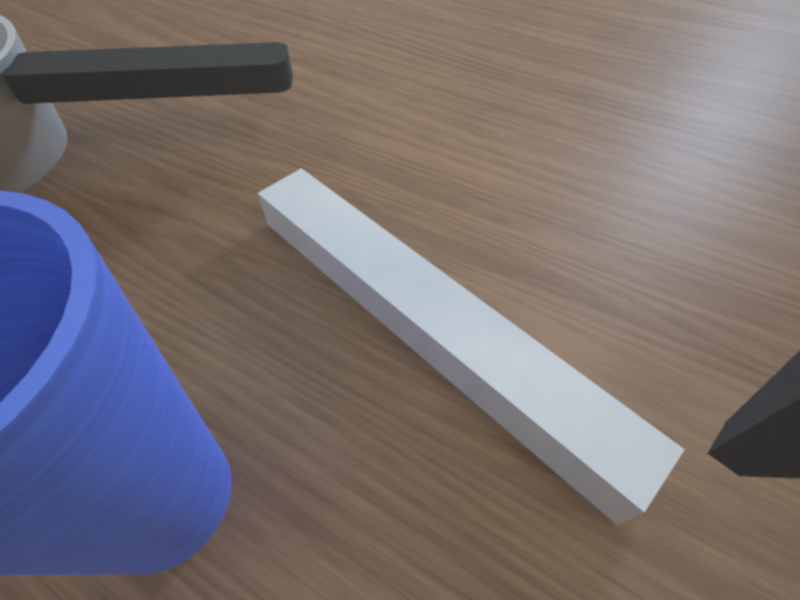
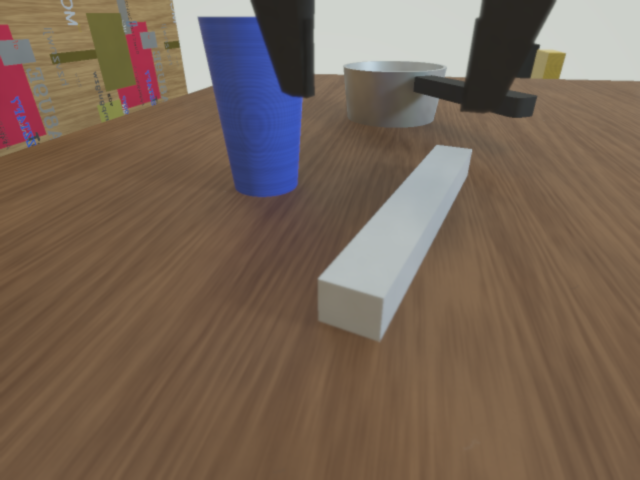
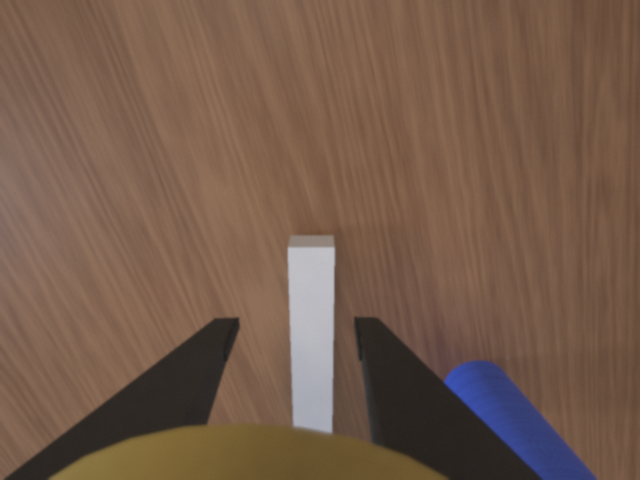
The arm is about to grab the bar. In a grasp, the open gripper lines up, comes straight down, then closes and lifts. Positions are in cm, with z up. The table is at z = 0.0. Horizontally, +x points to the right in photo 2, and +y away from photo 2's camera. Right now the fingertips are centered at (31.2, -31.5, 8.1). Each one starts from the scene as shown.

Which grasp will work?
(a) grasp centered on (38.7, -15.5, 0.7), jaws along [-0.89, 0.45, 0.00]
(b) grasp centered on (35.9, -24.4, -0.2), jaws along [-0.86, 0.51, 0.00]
(a)

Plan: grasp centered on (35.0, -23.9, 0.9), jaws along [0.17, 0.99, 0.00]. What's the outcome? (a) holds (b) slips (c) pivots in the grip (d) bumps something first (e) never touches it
d

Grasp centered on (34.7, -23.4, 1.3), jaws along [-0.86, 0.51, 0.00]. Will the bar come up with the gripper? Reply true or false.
true

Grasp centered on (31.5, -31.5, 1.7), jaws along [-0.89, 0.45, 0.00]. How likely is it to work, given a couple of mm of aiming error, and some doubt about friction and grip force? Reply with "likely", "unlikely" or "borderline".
borderline

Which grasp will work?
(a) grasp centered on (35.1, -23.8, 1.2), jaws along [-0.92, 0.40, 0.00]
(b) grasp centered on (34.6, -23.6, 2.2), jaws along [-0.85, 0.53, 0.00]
(a)

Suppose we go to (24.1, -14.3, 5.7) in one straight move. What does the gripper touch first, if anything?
The cup
